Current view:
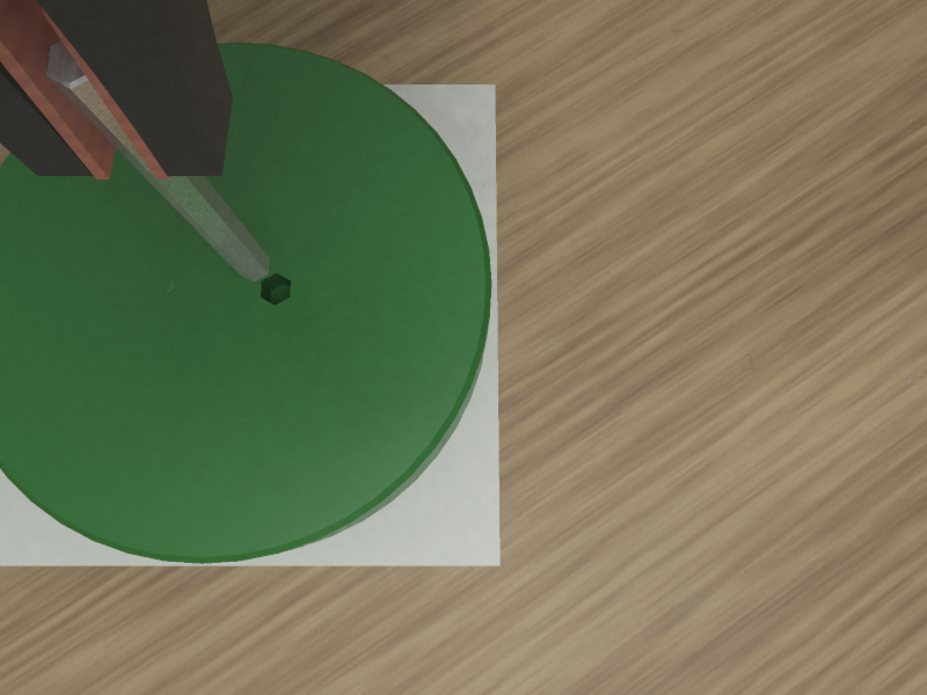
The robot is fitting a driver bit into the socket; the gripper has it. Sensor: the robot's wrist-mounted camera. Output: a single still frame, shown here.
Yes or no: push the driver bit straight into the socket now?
Yes. It's lined up and straight, so push it straight in.
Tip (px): (255, 266)
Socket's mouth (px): (275, 289)
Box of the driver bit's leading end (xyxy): [240, 251, 269, 281]
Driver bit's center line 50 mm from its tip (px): (145, 141)
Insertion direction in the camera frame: [0.00, 0.21, 0.98]
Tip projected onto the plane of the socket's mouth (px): (275, 289)
